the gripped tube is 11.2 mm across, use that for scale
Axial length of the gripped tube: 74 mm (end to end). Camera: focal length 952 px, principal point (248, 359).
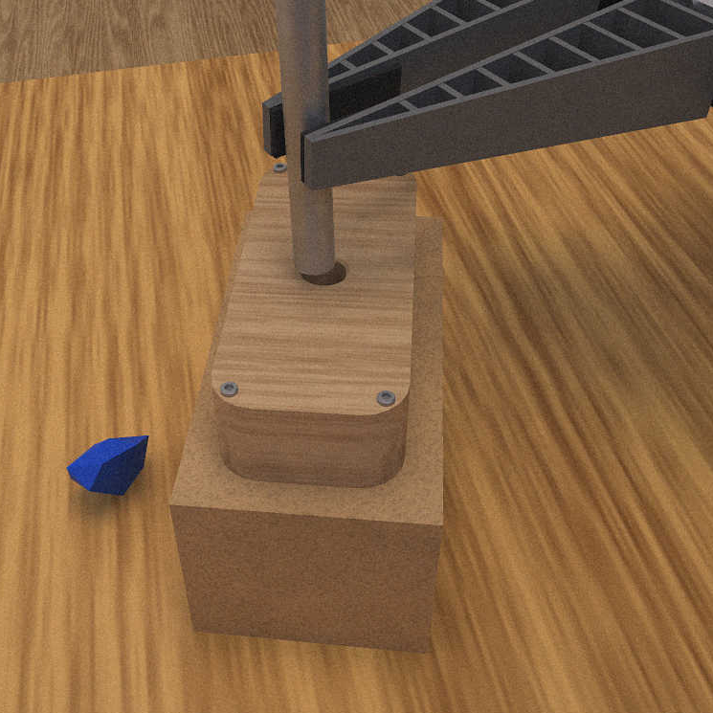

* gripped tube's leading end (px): (314, 263)
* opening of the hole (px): (324, 270)
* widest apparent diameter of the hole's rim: 44 px
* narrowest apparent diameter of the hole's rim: 27 px
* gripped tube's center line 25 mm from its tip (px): (310, 182)
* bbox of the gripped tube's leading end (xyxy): [294, 251, 335, 275]
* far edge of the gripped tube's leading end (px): (314, 251)
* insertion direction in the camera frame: [0.07, 0.73, 0.68]
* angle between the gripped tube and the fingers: 90 deg
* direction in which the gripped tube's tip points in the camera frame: [0.09, 0.76, 0.65]
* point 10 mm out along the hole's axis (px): (324, 240)
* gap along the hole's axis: 4.1 mm
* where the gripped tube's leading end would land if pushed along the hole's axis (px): (314, 275)

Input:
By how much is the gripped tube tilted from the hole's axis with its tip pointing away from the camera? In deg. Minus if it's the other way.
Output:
-2

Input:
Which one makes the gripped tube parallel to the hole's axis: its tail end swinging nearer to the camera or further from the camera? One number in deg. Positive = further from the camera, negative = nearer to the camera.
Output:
-2

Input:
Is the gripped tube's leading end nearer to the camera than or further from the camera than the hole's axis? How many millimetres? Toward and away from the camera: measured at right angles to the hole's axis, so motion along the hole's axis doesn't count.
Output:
nearer, 2.1 mm

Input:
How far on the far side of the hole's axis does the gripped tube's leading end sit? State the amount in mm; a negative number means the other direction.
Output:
-2.1

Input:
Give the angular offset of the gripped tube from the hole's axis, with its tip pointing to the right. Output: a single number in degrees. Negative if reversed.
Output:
1
